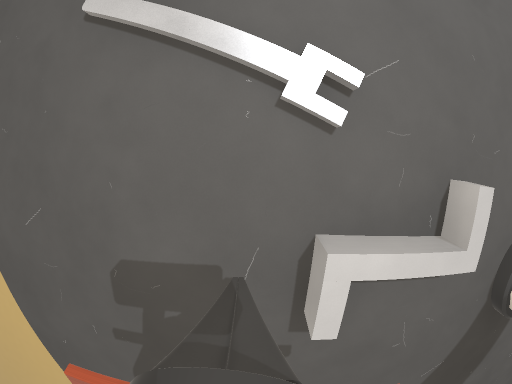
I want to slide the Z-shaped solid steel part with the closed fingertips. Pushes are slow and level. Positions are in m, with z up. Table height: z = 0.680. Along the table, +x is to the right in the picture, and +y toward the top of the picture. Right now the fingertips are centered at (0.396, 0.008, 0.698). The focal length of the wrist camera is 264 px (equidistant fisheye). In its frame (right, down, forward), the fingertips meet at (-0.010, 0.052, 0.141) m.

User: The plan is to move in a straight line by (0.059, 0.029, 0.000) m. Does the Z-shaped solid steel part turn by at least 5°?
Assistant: Yes

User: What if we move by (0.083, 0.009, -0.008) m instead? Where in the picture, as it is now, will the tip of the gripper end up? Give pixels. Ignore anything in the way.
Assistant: (375, 261)

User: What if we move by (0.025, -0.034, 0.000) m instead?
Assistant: (280, 331)
